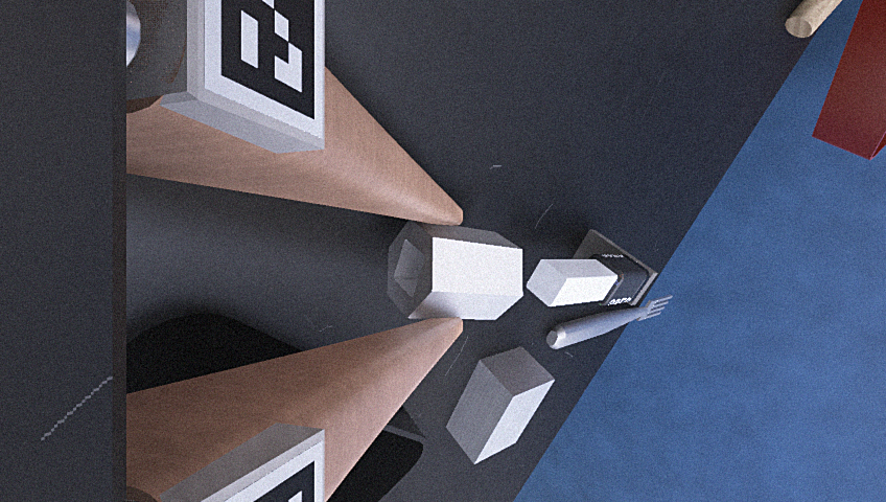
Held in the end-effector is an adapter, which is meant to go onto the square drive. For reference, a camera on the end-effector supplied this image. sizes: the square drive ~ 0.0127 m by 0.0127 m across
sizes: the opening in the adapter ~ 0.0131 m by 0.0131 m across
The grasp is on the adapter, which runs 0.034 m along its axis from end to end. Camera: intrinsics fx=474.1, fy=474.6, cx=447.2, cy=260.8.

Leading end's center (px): (496, 275)
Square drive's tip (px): (545, 282)
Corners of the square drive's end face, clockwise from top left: (541, 258), (567, 278), (549, 307), (525, 286)
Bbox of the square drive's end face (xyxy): [525, 258, 567, 307]
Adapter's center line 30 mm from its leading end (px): (419, 268)
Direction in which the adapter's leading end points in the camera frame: [0.81, 0.08, 0.58]
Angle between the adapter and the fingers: 36°
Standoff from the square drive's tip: 23.4 mm
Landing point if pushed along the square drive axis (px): (536, 274)
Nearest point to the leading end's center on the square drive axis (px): (505, 284)
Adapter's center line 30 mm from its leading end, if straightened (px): (430, 277)
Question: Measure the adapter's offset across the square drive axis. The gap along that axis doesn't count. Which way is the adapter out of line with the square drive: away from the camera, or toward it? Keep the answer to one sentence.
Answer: It is out of line away from the camera.
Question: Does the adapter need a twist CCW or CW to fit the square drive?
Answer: It needs a 9° twist CW.
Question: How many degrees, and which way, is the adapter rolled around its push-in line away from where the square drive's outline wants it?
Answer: 9° counterclockwise.
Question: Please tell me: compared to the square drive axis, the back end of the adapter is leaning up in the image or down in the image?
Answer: Up
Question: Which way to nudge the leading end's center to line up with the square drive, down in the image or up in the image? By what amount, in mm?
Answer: Down, 3.3 mm
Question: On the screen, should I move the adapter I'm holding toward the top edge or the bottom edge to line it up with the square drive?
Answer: bottom
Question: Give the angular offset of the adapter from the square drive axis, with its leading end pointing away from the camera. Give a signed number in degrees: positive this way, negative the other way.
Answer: -10
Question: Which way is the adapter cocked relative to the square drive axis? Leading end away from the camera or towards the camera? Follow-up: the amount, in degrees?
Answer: Towards, 10°
